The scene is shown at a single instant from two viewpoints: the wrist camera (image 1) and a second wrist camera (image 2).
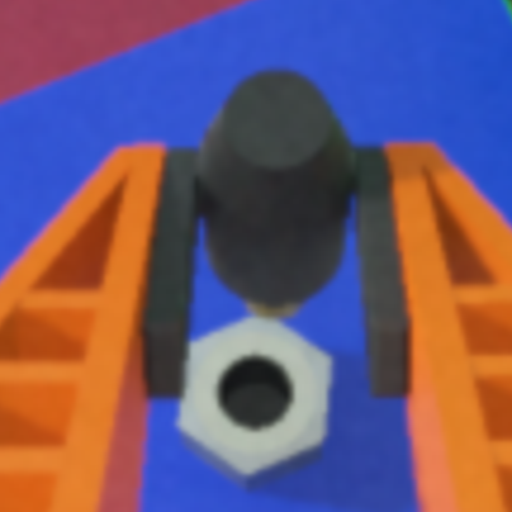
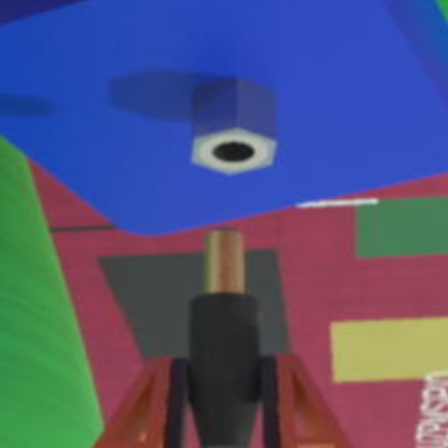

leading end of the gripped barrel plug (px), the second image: x=223, y=232
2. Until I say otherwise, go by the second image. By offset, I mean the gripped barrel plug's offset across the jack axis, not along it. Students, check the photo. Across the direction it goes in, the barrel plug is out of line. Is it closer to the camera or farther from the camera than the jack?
Farther
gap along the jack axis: 10 mm
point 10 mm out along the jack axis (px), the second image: x=234, y=214
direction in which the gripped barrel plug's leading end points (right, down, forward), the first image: [0.00, 0.36, 0.93]
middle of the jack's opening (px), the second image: x=233, y=152
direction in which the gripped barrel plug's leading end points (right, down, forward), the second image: [-0.02, -0.95, 0.32]
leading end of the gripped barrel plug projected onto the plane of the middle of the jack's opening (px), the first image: x=274, y=321
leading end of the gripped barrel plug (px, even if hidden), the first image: x=274, y=289
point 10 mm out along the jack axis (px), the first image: x=253, y=363
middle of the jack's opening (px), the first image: x=255, y=392
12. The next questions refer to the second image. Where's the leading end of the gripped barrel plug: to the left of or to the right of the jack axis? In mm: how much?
left, 2 mm
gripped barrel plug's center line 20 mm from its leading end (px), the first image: x=275, y=192
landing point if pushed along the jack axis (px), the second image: x=223, y=171
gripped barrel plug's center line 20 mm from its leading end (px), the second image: x=224, y=364
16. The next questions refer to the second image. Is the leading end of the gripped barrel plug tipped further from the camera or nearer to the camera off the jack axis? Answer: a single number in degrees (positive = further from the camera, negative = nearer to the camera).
-3
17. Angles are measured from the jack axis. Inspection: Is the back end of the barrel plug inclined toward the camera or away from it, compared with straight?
The back end is inclined 3° away from the camera.
